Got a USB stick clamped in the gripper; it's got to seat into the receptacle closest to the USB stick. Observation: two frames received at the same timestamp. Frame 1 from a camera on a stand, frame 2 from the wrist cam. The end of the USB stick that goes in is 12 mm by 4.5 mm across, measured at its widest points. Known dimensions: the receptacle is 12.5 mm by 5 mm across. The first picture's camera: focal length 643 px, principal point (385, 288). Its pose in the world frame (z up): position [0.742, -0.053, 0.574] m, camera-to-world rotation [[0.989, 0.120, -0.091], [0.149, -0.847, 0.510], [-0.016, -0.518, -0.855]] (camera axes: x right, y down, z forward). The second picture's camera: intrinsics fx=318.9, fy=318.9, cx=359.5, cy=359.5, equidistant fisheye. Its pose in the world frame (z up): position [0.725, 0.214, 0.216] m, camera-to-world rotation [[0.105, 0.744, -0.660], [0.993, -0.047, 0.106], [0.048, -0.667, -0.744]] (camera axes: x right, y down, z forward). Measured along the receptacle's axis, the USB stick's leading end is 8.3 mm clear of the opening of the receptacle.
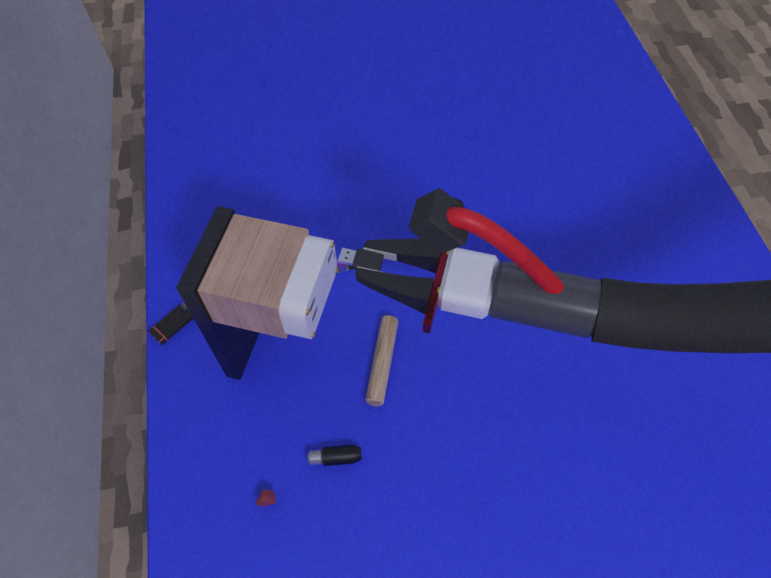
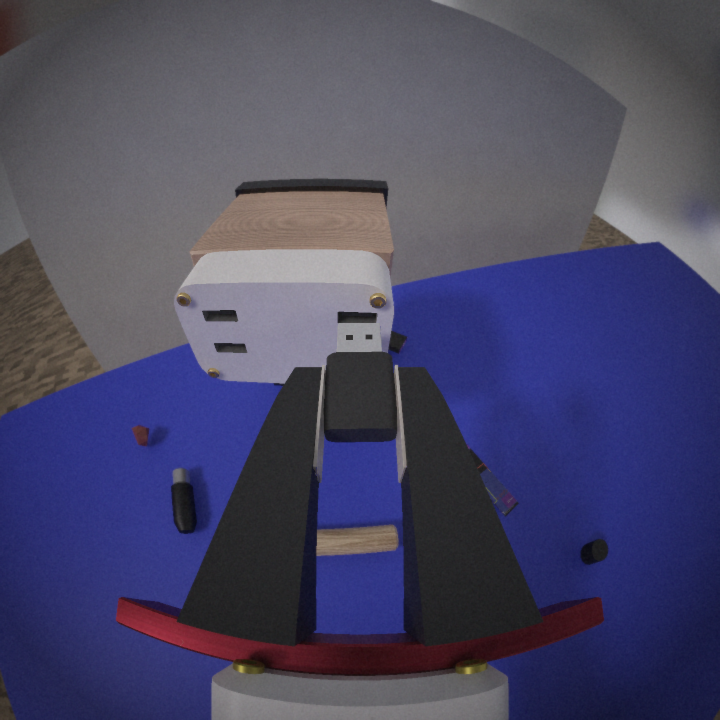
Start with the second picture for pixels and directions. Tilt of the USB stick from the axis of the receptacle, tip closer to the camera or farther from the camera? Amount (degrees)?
closer, 4 degrees
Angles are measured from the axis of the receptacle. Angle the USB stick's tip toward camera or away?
away
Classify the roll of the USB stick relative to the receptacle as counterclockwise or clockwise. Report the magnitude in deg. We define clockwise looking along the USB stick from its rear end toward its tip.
counterclockwise, 3 degrees
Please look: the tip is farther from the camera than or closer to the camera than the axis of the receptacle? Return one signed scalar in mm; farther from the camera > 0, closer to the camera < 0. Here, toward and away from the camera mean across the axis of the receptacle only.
-3.6
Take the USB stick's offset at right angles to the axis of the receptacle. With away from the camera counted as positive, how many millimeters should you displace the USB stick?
3.6 mm
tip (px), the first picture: (340, 255)
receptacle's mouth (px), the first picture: (330, 255)
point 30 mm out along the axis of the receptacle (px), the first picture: (366, 263)
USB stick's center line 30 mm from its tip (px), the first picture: (376, 263)
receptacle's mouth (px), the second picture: (357, 318)
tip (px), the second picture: (358, 327)
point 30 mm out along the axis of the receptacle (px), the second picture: (356, 396)
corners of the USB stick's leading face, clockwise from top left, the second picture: (337, 322), (380, 322), (379, 332), (338, 333)
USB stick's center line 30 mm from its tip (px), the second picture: (360, 421)
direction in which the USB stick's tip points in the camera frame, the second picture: [-0.01, -0.79, 0.61]
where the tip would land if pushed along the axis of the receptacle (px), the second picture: (359, 309)
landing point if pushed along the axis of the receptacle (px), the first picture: (330, 252)
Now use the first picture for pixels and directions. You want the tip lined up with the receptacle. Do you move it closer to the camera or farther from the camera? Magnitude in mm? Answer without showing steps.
farther, 2.8 mm
